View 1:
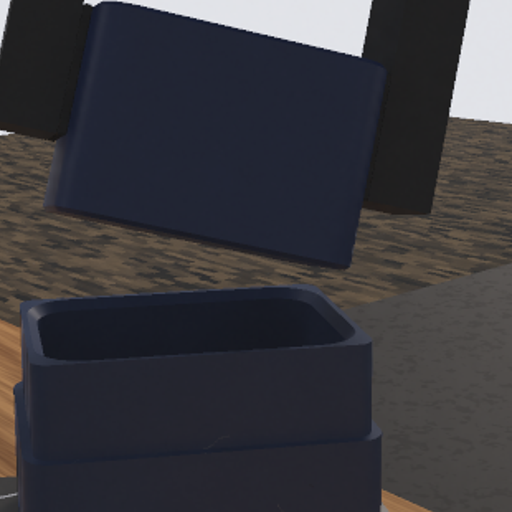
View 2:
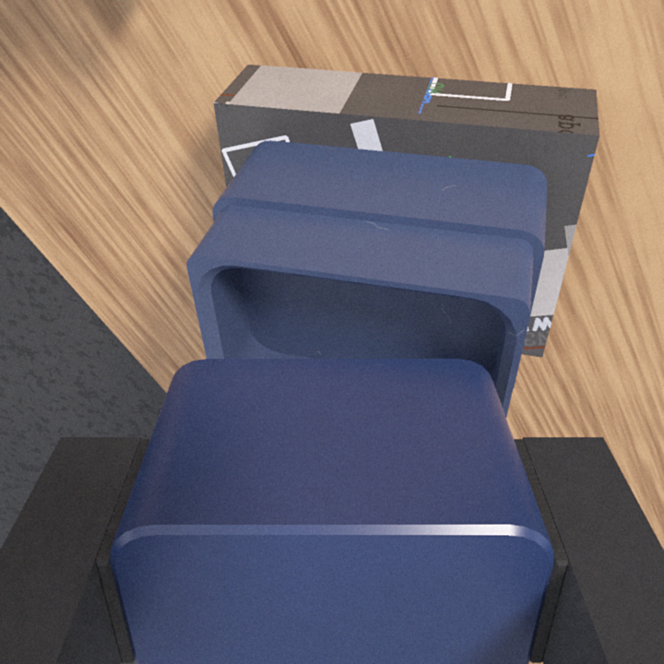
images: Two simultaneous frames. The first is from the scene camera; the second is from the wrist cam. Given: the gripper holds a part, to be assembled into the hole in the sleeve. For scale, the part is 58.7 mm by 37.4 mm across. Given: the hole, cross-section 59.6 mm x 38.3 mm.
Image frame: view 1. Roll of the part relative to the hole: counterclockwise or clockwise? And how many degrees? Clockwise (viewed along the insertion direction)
0 degrees
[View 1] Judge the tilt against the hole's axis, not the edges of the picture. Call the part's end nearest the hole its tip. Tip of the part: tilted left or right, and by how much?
Left by 12°
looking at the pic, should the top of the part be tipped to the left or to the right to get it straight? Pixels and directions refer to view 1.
left
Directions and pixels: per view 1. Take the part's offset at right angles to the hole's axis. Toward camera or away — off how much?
3.2 mm toward the camera.
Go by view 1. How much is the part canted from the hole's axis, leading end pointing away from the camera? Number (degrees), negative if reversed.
-14
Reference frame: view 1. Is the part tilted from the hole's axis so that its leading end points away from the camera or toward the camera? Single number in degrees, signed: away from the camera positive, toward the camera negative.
-14
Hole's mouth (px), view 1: (186, 320)
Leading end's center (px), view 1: (190, 240)
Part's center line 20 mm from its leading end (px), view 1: (210, 142)
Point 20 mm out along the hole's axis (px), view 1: (184, 225)
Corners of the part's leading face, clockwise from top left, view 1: (43, 211), (59, 211), (353, 271), (300, 264)
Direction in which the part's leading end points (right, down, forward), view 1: [-0.20, 0.98, -0.07]
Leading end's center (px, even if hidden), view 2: (331, 438)
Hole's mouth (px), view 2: (350, 361)
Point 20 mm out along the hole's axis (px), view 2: (325, 435)
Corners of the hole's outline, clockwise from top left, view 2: (201, 268), (511, 312), (484, 445), (227, 399)
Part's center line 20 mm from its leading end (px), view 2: (331, 516)
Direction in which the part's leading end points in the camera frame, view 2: [0.00, -0.51, 0.86]
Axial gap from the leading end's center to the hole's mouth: 17.6 mm
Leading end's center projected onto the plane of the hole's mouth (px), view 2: (352, 373)
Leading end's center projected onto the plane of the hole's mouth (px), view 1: (191, 325)
